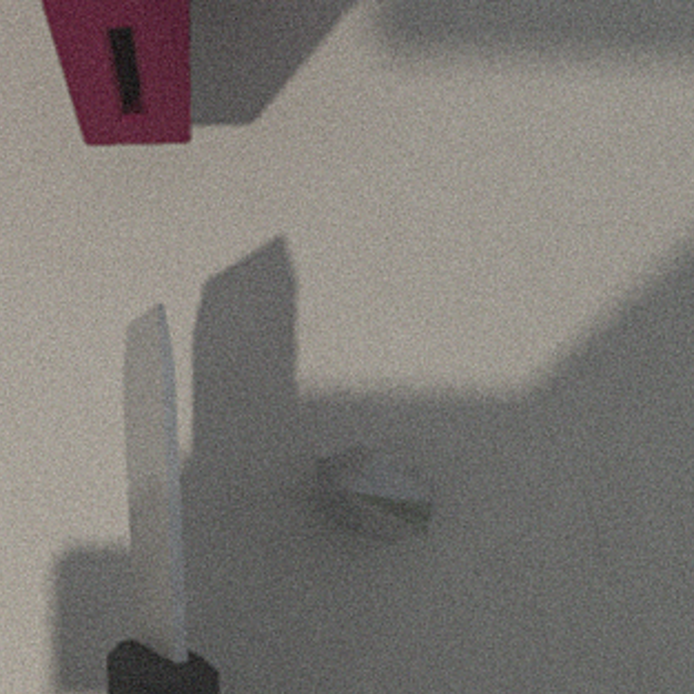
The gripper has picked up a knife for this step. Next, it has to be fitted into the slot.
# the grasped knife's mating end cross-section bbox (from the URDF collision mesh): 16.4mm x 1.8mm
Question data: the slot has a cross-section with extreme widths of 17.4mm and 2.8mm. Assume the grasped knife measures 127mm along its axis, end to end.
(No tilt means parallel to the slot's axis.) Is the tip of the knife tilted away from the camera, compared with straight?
No
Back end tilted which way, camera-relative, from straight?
Away from the camera.
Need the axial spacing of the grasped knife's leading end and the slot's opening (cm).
2.76 cm
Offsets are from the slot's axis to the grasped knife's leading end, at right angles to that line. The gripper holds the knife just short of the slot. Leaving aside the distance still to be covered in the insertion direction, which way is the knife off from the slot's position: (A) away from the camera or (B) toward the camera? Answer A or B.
A
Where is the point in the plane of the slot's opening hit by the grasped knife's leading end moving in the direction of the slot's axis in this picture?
[144, 112]
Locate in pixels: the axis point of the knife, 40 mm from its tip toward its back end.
[156, 604]
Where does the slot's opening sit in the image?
[127, 79]
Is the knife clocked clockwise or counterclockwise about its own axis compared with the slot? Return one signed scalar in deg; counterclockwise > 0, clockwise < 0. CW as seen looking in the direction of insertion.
-24
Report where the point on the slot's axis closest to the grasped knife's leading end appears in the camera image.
[127, 297]
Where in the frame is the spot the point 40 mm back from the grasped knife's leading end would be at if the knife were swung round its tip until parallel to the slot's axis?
[144, 607]
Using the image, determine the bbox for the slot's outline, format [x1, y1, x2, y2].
[107, 30, 143, 119]
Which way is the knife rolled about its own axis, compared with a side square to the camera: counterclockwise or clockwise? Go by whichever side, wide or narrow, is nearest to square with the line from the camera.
Clockwise
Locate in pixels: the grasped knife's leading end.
[144, 315]
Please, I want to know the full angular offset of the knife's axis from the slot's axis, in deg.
5 deg
